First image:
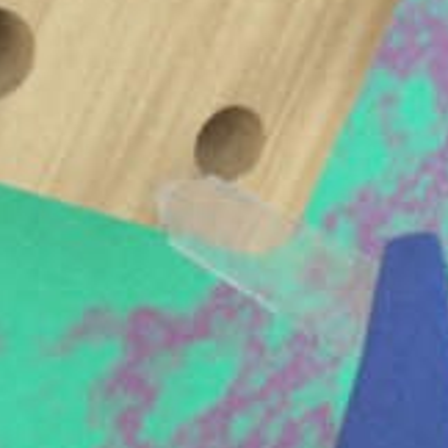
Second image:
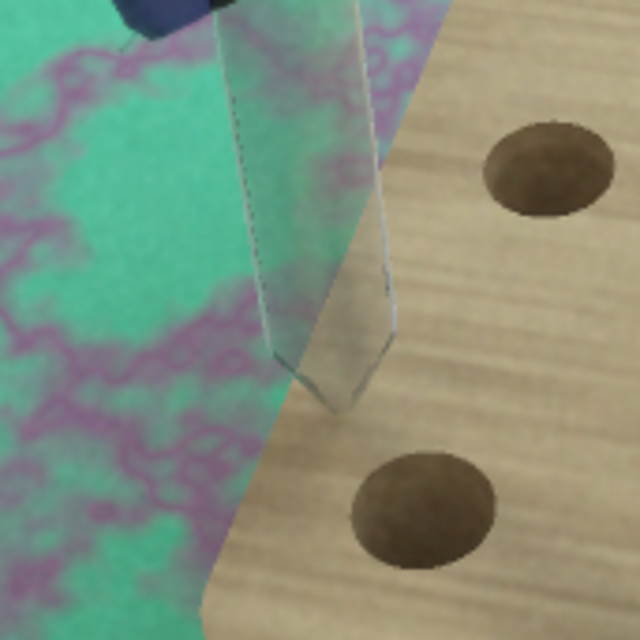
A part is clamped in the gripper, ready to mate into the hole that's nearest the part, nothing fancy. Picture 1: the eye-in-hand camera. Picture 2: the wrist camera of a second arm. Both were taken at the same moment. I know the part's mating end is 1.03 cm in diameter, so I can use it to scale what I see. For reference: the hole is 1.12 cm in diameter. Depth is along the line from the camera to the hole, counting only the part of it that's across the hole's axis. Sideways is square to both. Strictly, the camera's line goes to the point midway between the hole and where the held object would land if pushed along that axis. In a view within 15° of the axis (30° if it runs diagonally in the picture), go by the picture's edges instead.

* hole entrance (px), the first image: (230, 144)
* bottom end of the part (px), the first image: (161, 192)
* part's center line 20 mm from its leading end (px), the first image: (246, 241)
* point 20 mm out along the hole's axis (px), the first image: (313, 192)
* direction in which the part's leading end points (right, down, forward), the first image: [-0.67, -0.25, 0.70]
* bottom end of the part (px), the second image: (341, 402)
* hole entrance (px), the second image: (423, 509)
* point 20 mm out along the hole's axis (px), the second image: (393, 335)
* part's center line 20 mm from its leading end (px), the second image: (317, 231)
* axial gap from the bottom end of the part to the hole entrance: 1 mm
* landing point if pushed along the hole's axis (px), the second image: (343, 412)
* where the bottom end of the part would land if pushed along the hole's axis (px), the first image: (157, 189)
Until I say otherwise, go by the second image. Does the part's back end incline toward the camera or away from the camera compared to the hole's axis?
toward
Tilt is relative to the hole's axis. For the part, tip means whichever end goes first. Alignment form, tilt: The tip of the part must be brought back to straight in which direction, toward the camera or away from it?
The tip must be brought back 2° toward the camera.
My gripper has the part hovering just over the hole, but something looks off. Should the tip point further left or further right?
Further right.
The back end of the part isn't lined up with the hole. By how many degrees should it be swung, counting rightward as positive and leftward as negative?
-2°
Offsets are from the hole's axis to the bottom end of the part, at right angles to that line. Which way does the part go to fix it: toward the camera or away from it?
Toward the camera, 11 mm.
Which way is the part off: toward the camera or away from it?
Away from the camera, 11 mm.
